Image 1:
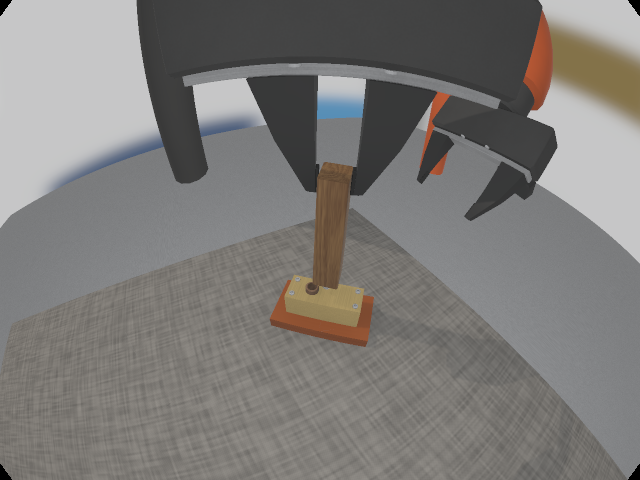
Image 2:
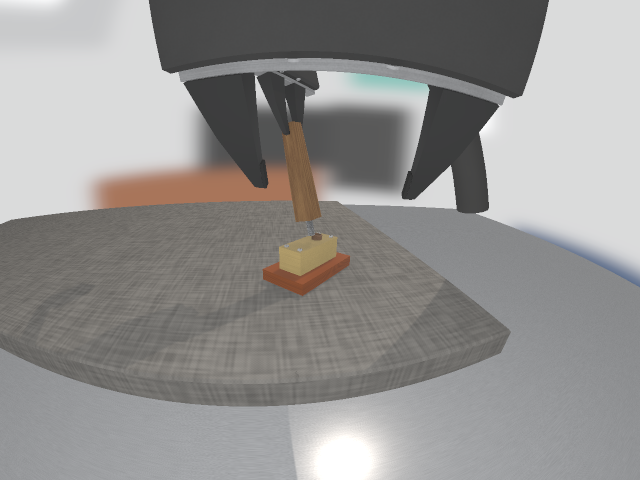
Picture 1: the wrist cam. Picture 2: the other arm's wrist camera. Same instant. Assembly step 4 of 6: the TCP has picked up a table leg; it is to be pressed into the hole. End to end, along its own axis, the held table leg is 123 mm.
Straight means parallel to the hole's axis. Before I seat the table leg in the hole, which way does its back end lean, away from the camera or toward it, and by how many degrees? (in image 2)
Away from the camera, by 5 degrees.

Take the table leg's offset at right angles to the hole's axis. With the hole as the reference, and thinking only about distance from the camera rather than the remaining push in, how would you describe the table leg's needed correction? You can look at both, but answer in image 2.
Further from the camera

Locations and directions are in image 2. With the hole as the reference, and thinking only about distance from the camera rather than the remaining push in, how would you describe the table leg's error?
Closer to the camera than the target

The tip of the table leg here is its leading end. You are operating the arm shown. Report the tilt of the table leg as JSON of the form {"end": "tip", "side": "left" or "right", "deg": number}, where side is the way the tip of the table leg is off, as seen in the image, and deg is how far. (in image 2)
{"end": "tip", "side": "right", "deg": 12}

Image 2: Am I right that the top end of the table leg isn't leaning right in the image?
Yes

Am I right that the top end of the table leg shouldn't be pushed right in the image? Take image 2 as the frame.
No

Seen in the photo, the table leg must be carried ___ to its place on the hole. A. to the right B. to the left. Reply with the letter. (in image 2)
A

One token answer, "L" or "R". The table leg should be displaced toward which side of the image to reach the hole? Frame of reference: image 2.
R

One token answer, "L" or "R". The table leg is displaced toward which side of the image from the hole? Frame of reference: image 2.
L
